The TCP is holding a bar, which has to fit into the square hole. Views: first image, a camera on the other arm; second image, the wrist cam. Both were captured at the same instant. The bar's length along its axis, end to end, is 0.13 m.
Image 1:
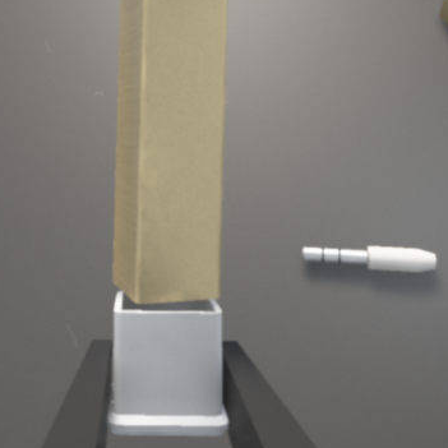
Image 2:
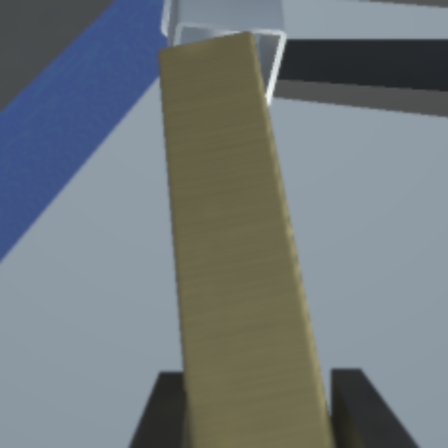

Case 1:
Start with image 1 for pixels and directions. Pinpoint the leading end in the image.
(164, 289)
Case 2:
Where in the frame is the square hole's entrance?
(166, 301)
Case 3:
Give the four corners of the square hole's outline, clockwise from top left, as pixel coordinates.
(122, 292), (205, 293), (216, 311), (120, 310)
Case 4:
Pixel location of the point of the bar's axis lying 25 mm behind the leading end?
(167, 181)
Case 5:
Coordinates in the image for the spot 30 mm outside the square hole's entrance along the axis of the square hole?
(166, 169)
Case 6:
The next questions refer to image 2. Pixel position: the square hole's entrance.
(224, 66)
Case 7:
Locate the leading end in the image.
(212, 74)
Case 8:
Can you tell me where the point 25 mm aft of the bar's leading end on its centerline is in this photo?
(225, 164)
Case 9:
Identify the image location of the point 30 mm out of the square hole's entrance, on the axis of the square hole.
(229, 176)
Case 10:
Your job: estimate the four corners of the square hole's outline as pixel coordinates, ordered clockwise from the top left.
(182, 26), (280, 35), (263, 104), (171, 96)
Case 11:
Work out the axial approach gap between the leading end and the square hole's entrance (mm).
2.3
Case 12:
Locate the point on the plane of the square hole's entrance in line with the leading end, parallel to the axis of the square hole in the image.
(212, 66)
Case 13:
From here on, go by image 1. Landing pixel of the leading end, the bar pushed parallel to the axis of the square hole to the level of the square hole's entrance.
(164, 299)
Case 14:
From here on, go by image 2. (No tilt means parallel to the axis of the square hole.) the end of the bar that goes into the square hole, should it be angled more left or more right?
right
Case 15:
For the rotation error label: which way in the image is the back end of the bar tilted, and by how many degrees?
Right, 4.5°
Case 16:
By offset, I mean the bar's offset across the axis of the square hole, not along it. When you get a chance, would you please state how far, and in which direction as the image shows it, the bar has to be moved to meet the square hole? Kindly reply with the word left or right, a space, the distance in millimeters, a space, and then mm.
right 2.5 mm
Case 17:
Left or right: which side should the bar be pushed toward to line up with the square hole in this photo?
right
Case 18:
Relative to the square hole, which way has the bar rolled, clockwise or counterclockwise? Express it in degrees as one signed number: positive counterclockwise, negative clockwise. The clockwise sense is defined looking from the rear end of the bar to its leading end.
18.0
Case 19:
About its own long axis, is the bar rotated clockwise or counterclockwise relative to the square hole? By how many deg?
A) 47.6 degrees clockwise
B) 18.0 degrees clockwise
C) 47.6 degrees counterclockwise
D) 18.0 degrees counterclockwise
D
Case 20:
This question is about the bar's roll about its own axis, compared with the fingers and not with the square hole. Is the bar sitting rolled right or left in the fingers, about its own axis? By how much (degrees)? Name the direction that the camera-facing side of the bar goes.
9.6 degrees left
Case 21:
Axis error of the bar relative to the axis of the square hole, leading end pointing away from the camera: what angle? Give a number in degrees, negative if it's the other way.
0.3
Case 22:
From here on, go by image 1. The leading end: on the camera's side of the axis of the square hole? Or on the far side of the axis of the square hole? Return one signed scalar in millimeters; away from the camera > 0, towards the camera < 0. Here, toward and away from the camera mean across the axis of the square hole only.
2.5
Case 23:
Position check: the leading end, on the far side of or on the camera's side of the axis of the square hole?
far side
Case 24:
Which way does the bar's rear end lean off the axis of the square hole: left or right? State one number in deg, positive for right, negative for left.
1.2
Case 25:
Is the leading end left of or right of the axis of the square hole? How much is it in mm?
0.4 mm left
